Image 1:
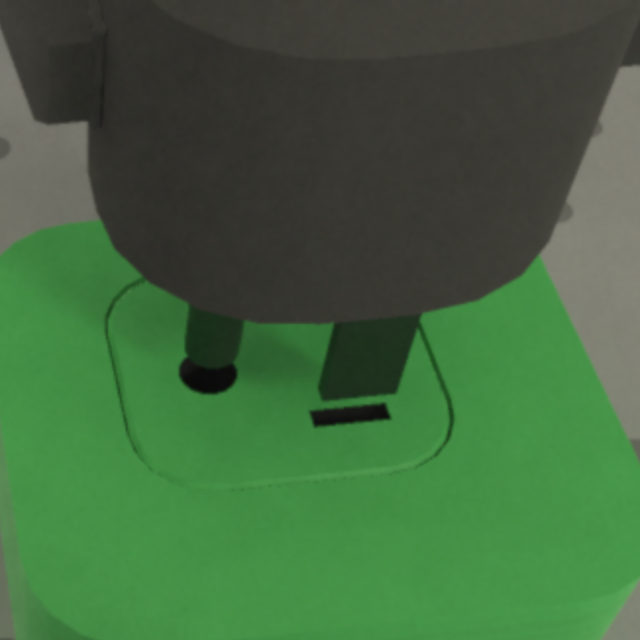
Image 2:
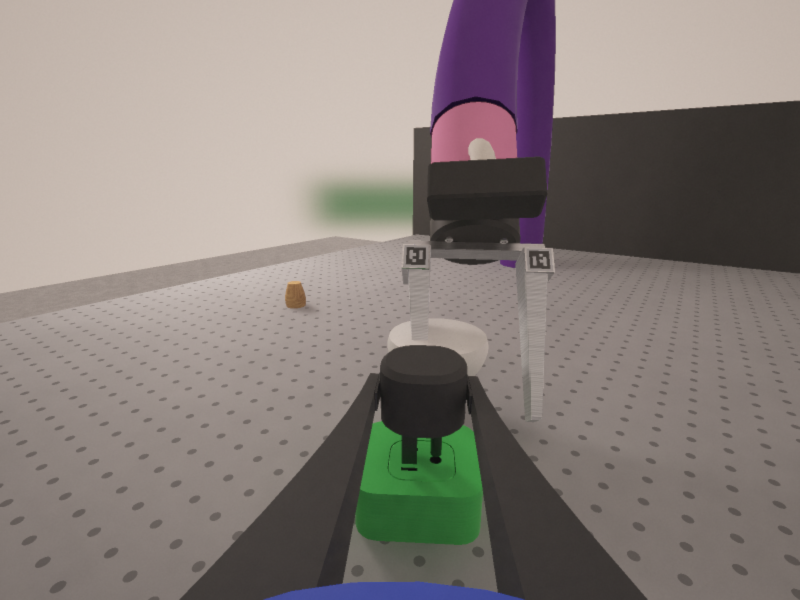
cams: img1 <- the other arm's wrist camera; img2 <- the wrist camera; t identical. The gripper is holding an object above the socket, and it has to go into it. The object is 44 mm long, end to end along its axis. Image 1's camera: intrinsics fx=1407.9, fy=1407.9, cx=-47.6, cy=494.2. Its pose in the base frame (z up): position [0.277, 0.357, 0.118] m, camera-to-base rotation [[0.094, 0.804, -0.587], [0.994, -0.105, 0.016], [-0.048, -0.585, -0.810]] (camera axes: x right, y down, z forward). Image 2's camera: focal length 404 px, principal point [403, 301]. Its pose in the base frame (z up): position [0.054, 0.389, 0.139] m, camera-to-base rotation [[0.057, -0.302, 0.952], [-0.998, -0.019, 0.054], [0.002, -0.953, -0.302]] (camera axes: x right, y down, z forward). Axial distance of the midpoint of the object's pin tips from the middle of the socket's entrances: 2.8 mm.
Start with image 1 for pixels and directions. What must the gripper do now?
It's lined up and straight, so guide it straight in.
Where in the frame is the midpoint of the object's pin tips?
[278, 344]
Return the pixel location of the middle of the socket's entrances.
[273, 365]
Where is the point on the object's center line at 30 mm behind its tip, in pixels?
[338, 53]
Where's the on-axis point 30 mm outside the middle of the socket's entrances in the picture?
[331, 87]
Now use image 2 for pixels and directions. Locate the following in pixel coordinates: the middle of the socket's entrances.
[421, 459]
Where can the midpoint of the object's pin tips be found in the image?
[421, 453]
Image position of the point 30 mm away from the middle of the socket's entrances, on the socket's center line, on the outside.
[423, 397]
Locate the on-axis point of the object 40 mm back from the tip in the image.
[423, 368]
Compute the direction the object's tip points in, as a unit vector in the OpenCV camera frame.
[0.00, 0.95, 0.30]
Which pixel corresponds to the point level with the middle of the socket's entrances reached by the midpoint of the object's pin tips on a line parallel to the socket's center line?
[421, 459]
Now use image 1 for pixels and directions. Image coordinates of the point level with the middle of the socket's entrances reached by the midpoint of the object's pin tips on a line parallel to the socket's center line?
[273, 365]
